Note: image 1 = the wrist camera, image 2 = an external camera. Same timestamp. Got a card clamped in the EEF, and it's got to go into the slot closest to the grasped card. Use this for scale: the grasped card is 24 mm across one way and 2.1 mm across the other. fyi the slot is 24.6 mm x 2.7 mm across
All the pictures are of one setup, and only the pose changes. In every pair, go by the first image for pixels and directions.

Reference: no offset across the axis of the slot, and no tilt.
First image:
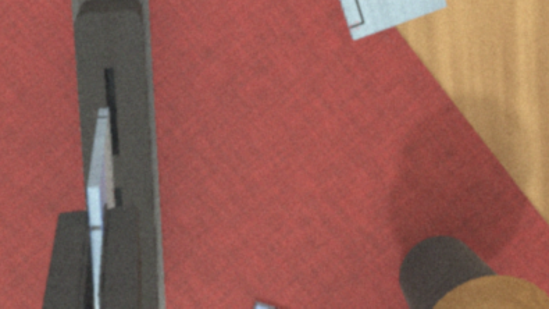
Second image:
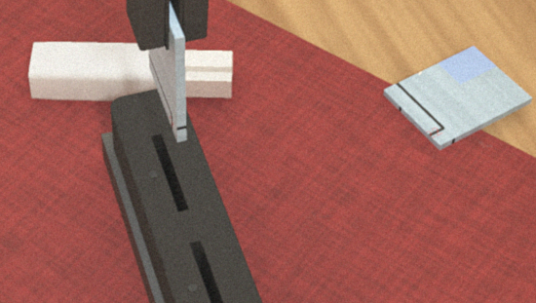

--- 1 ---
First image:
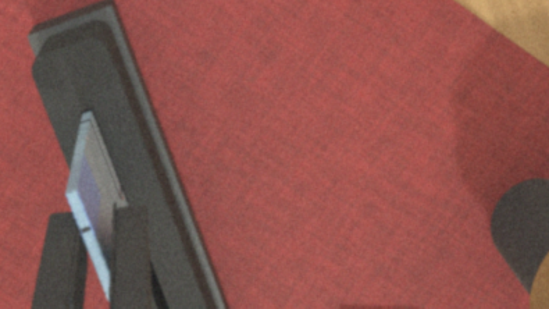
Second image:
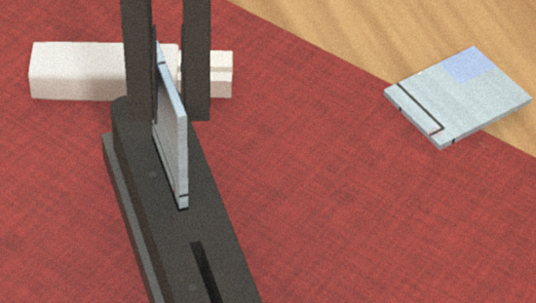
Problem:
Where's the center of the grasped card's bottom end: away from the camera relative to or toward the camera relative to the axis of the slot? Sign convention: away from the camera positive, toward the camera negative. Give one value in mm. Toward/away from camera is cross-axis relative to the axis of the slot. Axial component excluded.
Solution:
-0.1

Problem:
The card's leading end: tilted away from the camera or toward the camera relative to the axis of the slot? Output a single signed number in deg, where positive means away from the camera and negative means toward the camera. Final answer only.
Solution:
0

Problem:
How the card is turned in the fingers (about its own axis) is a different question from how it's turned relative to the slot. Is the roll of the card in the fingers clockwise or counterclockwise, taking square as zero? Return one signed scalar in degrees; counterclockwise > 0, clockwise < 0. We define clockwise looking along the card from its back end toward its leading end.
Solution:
17

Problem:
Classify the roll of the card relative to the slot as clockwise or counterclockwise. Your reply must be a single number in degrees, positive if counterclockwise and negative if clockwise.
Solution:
0

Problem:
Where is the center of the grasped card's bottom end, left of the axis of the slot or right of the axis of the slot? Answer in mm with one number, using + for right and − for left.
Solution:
0.1
